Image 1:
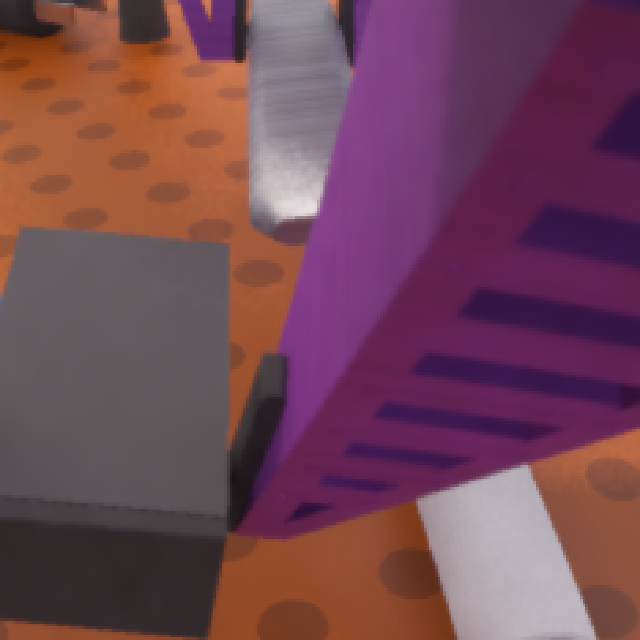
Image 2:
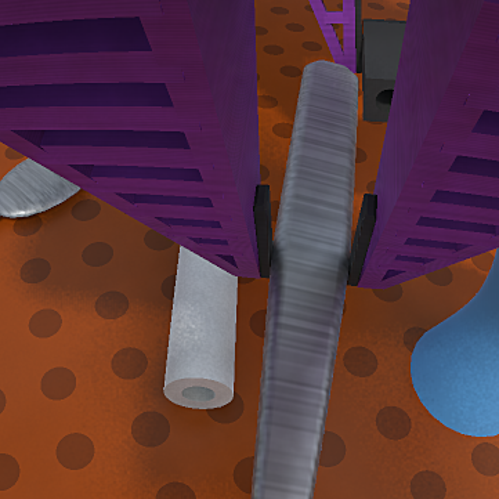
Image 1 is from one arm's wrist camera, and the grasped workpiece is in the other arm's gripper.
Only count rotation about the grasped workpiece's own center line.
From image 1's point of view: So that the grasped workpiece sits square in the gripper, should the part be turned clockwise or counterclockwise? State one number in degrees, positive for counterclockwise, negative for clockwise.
-11.5
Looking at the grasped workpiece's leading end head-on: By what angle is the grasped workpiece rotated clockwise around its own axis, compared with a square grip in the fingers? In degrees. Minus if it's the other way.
-11.5
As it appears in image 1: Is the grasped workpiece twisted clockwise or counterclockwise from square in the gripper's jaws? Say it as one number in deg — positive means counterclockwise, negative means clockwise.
11.5
